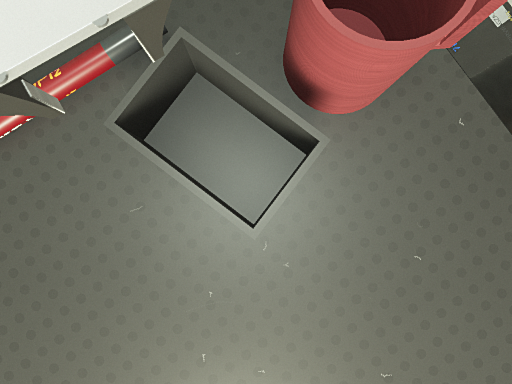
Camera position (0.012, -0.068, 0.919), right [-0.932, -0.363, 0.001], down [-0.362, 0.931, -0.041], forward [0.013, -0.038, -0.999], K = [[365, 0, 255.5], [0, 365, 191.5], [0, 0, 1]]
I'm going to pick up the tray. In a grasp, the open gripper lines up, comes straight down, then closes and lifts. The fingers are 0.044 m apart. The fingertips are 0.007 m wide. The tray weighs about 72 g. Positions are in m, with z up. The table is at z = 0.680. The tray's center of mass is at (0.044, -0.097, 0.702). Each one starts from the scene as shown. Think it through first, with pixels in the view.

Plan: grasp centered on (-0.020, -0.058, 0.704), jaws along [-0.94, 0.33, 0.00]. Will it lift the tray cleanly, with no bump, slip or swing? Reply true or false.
Open fingertips: (271, 218) and (328, 267)
Their height above the table: 0.024 m
Way in: a finger hits the tray at (275, 212).
Answer: false

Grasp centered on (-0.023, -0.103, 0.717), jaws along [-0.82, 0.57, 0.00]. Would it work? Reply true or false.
Open fingertips: (313, 138) and (358, 204)
Their height above the table: 0.037 m
Way in: a finger hits the tray at (312, 136).
Answer: false
